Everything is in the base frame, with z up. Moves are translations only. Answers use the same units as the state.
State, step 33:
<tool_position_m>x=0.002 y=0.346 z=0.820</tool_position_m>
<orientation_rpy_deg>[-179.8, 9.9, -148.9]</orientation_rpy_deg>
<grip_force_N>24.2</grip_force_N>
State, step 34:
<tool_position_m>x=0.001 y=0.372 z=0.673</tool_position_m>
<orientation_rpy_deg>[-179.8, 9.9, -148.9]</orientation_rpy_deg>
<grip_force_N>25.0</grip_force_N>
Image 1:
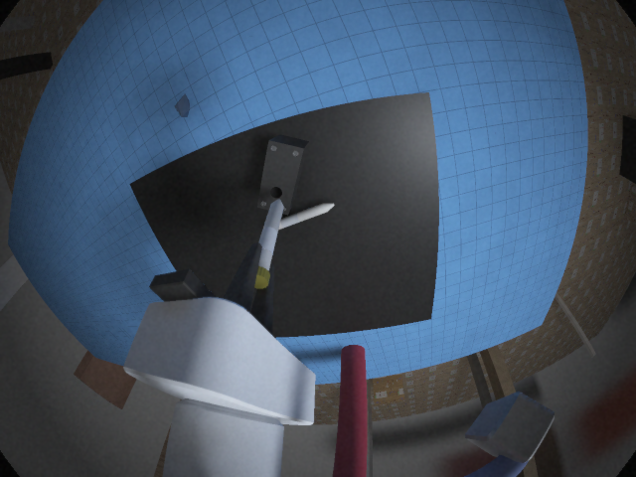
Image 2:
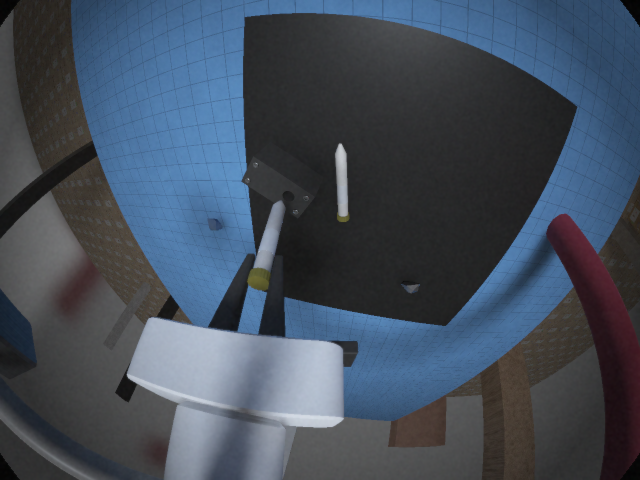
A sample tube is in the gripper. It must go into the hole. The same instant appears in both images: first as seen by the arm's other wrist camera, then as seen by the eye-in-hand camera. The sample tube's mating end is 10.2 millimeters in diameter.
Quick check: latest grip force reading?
25.0 N

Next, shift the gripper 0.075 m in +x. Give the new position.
x=0.076 y=0.372 z=0.673

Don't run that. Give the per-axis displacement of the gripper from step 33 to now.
x=-0.001 y=0.026 z=-0.147

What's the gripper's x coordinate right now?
0.001
